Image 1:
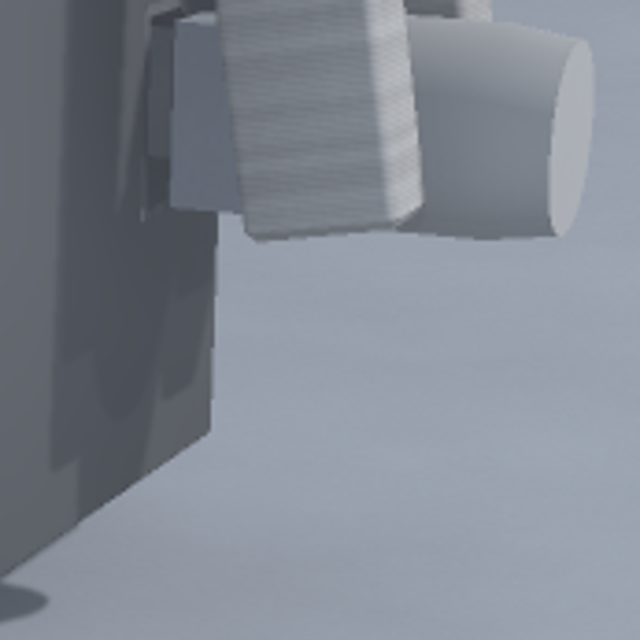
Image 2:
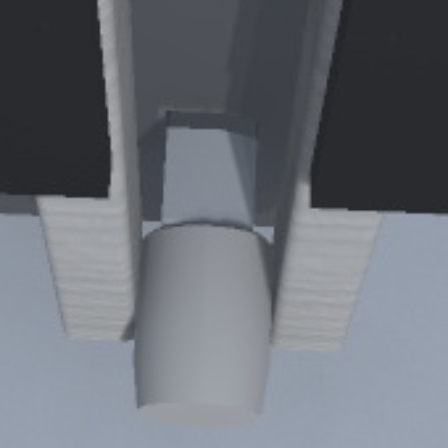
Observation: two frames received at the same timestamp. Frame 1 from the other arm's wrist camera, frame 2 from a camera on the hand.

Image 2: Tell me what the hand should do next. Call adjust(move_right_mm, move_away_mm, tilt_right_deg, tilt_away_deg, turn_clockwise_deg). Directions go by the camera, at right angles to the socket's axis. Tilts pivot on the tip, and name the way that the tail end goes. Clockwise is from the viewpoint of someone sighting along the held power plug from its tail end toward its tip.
adjust(0.0, 0.0, 0, 0, 0)
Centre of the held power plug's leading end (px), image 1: (191, 106)
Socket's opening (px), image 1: (171, 104)
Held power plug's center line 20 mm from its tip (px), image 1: (420, 125)
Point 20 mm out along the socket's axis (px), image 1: (399, 125)
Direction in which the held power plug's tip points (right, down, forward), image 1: [-0.93, -0.17, 0.31]
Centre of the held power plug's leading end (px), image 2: (211, 153)
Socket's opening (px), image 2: (211, 139)
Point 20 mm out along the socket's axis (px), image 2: (204, 294)
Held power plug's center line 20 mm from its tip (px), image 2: (203, 309)
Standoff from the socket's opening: 1.8 mm
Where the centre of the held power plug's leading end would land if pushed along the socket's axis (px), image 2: (212, 139)
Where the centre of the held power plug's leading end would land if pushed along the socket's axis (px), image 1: (171, 104)
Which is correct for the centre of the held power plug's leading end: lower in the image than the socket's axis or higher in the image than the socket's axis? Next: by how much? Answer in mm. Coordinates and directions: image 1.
0.0 mm
